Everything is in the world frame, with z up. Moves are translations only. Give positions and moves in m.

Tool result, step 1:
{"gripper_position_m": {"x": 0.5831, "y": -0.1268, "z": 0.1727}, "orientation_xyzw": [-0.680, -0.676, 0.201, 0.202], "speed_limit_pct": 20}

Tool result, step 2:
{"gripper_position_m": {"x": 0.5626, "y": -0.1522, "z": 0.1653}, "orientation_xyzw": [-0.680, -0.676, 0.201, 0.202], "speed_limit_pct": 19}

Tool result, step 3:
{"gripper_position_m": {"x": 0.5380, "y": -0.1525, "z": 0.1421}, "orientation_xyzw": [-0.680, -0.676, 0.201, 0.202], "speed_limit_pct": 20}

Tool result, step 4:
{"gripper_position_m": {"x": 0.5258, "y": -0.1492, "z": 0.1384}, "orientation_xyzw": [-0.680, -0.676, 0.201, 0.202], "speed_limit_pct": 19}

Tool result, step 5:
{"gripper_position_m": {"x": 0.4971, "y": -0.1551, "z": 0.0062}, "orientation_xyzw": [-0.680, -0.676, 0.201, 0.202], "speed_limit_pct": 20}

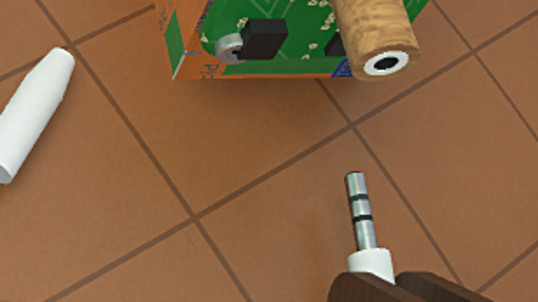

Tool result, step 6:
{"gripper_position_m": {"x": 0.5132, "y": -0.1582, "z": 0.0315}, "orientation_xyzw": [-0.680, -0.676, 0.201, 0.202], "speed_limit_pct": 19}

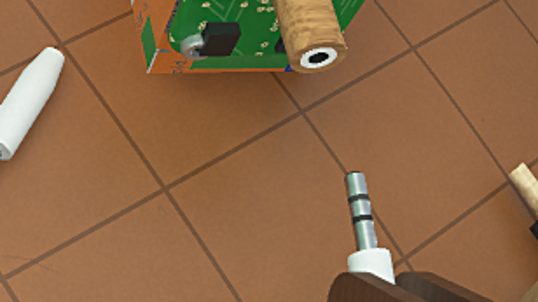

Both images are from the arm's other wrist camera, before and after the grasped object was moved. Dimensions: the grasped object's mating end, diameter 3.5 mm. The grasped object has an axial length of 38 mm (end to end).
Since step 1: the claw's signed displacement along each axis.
{"x": -0.0699, "y": -0.0314, "z": -0.1412}

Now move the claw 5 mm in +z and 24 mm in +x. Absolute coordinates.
{"x": 0.5372, "y": -0.1582, "z": 0.0365}
